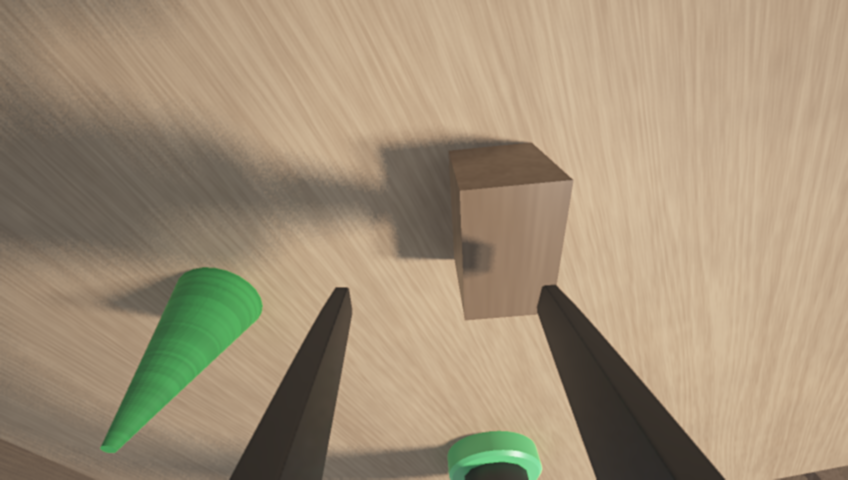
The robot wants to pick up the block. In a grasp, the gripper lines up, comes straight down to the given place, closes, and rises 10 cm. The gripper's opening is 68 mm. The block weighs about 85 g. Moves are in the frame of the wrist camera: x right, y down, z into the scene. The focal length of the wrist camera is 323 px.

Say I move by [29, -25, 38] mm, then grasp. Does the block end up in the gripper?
Yes.

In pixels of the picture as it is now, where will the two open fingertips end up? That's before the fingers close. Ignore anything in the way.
[430, 233] and [572, 232]

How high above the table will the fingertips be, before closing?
29 mm

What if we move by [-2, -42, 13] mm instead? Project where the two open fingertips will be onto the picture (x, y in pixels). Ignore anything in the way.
[354, 187] and [523, 186]
